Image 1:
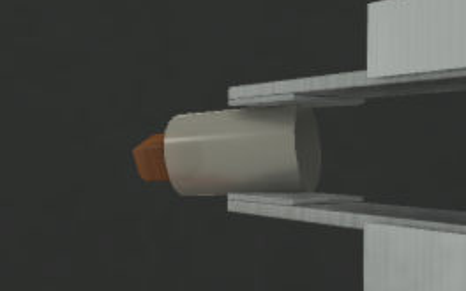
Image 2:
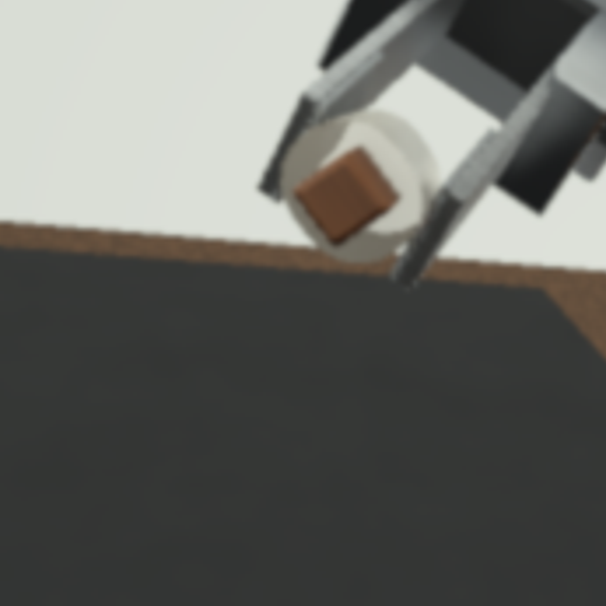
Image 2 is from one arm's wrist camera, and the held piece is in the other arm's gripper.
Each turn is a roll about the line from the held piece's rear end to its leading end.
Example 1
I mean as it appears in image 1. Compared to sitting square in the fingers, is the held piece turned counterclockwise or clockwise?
Counterclockwise

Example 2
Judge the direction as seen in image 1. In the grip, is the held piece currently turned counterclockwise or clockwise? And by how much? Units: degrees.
22 deg counterclockwise
